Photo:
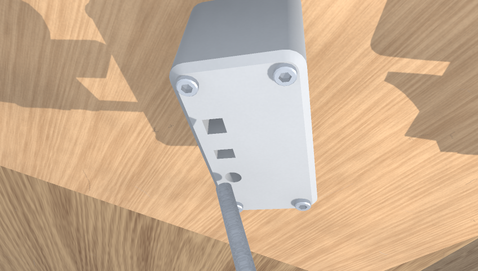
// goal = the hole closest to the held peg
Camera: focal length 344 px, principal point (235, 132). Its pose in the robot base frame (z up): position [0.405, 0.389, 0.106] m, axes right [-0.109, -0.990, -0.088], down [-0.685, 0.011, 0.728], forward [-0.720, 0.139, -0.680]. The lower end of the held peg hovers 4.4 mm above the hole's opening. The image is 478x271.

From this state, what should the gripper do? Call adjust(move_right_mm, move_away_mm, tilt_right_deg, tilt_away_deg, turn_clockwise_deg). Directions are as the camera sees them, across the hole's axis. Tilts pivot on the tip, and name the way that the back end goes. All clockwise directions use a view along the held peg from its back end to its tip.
adjust(2.8, -0.5, -19, 4, 0)

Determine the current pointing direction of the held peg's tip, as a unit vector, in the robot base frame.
[-0.01, 0.33, -0.95]

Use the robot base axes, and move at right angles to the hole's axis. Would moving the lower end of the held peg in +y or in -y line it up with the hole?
-y

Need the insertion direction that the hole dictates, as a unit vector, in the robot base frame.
[0.00, 0.00, -1.00]

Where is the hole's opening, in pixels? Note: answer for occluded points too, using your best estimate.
(233, 177)

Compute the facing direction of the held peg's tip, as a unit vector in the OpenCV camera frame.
[-0.24, -0.68, 0.69]

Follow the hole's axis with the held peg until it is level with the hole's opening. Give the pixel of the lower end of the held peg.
(225, 177)

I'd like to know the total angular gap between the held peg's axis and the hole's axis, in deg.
19°
